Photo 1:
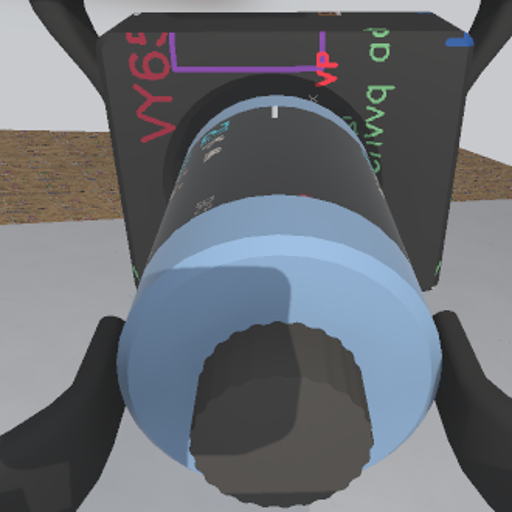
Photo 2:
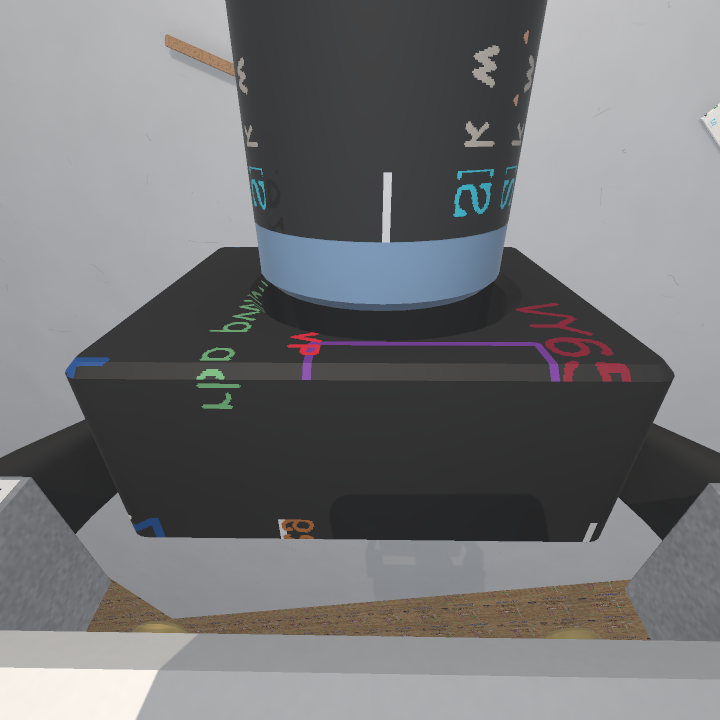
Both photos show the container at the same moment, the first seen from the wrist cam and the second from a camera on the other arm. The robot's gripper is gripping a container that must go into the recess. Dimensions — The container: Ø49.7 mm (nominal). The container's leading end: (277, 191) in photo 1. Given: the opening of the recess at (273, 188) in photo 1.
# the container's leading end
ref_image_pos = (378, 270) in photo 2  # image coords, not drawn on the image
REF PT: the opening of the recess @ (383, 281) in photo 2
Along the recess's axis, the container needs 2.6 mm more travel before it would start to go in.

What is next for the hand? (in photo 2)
It's lined up and straight, so guide it straight in.

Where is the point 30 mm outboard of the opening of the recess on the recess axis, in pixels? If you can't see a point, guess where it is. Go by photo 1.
(273, 239)

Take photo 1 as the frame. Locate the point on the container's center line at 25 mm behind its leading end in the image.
(278, 233)

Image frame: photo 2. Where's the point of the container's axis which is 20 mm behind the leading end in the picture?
(380, 168)

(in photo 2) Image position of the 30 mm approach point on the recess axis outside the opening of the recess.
(387, 123)

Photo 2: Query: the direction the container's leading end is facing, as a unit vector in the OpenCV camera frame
[0.00, 0.87, 0.50]

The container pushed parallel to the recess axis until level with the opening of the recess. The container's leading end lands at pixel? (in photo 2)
(378, 281)

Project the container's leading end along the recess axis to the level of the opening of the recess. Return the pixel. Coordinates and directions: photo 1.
(277, 188)

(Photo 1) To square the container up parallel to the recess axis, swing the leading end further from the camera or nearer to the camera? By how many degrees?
0°
